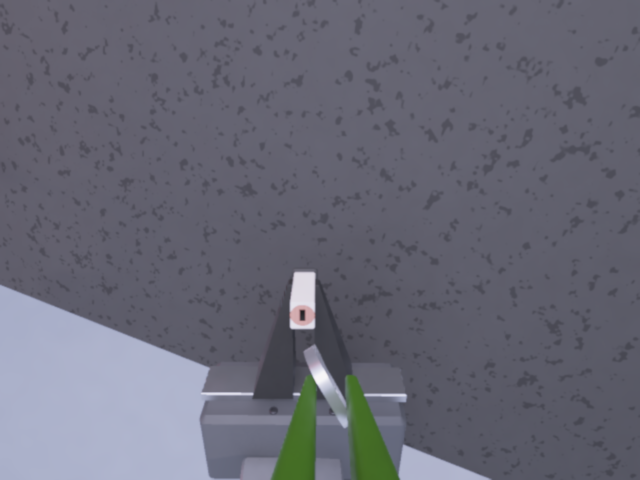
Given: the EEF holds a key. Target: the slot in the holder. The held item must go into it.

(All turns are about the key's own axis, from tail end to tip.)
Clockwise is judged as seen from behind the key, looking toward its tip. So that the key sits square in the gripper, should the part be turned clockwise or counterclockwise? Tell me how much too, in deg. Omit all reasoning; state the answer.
clockwise, 30.2 degrees
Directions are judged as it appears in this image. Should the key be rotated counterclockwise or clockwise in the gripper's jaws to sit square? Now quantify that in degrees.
clockwise, 30.2 degrees
